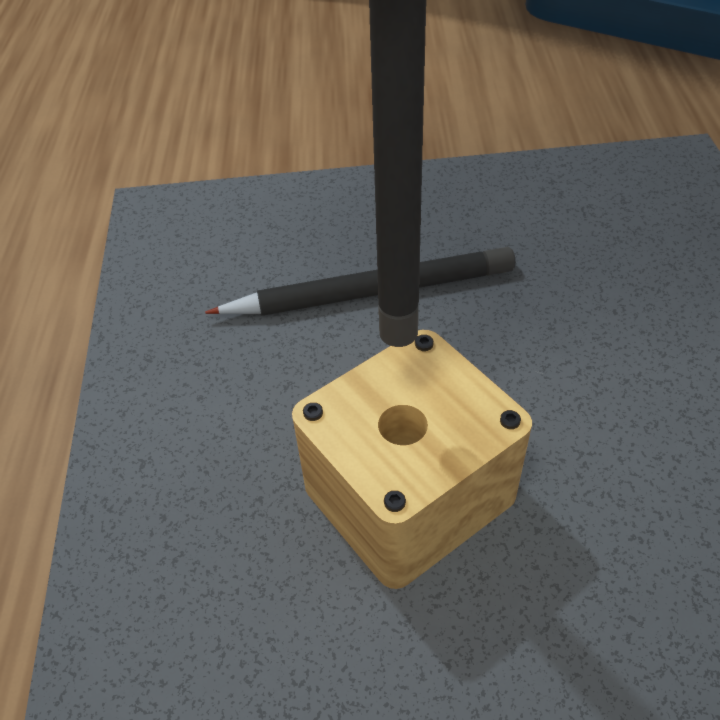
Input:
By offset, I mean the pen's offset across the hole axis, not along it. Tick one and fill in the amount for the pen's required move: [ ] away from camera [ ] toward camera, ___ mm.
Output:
Toward camera, 6 mm
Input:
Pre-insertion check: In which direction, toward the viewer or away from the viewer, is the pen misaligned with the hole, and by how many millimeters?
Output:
Away from the viewer, 6 mm
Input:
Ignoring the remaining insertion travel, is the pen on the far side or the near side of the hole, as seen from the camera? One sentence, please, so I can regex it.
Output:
It is on the far side.
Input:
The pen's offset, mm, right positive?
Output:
-1 mm
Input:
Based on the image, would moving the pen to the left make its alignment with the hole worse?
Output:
Yes
